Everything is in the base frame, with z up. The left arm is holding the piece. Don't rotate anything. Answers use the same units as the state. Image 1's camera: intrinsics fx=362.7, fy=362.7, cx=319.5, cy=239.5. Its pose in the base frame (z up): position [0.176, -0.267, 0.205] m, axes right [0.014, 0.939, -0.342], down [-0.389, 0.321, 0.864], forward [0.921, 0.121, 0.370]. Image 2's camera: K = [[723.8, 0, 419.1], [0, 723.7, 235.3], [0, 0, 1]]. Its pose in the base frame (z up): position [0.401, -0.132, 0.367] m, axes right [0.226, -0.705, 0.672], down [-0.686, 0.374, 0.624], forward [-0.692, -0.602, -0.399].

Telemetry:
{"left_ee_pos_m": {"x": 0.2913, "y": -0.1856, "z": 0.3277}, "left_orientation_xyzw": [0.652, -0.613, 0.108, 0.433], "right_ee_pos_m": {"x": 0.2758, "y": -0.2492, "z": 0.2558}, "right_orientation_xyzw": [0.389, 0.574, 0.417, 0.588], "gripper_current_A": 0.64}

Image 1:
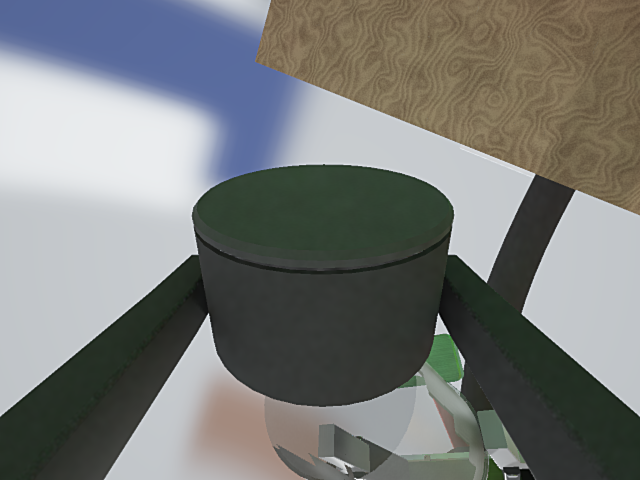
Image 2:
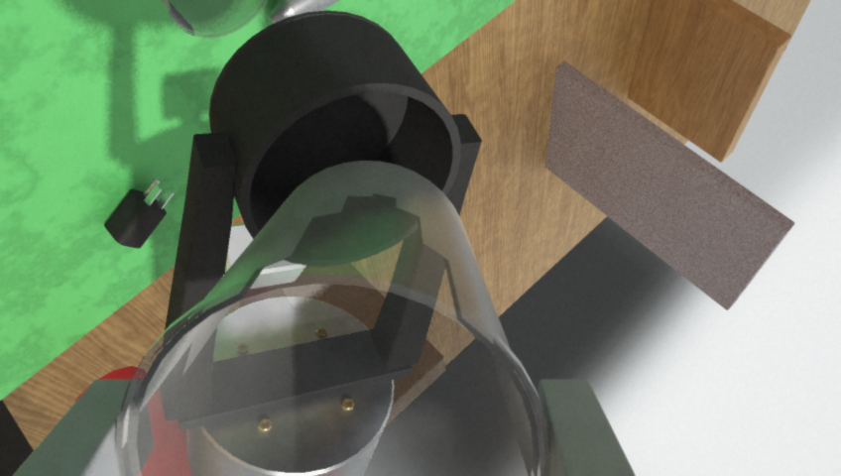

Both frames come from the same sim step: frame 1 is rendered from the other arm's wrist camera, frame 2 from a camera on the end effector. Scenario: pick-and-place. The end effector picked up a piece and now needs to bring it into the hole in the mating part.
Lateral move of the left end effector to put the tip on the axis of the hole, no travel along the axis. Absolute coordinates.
{"x": 0.2976, "y": -0.1888, "z": 0.3285}
